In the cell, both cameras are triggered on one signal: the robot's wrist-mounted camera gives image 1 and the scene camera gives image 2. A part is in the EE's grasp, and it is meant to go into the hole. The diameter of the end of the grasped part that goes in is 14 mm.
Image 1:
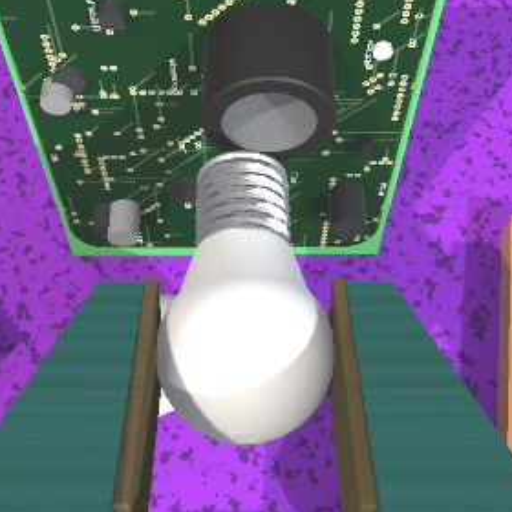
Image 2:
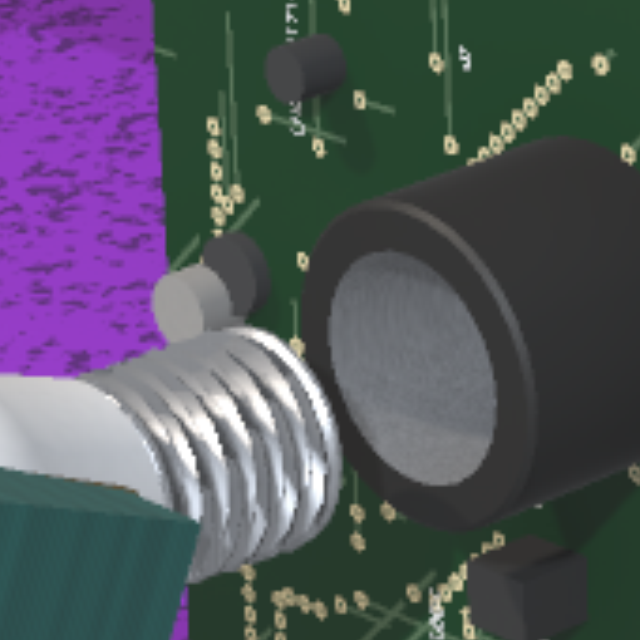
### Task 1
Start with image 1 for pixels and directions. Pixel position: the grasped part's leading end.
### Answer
[242, 177]
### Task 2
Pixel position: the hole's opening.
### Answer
[269, 123]
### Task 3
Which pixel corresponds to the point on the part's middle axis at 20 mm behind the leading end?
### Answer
[244, 293]
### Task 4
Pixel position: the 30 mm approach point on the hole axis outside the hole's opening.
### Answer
[273, 300]
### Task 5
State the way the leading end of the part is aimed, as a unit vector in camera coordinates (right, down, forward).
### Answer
[-0.02, -0.85, 0.53]
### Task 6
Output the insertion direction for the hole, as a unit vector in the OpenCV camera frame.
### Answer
[-0.01, -0.87, 0.49]
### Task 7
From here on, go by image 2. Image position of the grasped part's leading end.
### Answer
[269, 434]
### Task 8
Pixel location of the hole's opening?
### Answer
[411, 368]
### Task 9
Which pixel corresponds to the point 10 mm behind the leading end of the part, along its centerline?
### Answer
[140, 477]
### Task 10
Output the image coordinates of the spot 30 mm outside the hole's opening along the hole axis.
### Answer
[17, 520]
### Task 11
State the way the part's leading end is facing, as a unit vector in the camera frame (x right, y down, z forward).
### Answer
[0.77, -0.23, 0.60]
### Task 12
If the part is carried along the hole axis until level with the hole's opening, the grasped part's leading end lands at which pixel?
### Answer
[366, 396]
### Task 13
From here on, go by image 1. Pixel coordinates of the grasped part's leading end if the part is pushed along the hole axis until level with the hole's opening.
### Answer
[241, 135]
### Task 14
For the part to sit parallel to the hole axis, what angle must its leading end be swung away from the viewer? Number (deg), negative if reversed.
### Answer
-2.4
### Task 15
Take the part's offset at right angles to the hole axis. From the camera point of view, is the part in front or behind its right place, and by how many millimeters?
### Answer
Behind, 2.9 mm
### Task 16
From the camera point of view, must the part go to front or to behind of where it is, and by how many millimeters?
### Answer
To front, 2.9 mm
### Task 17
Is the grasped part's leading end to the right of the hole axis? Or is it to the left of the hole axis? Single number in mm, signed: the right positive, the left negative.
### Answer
-4.2
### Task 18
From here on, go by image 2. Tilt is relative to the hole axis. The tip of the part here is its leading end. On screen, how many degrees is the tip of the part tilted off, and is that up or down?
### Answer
1.8°, down
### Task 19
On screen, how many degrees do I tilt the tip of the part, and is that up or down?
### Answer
1.8°, up
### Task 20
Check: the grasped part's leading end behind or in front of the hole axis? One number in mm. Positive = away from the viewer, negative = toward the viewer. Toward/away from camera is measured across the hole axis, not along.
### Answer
+5.1
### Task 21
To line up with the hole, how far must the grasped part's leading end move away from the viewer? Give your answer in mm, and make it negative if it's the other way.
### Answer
-5.1
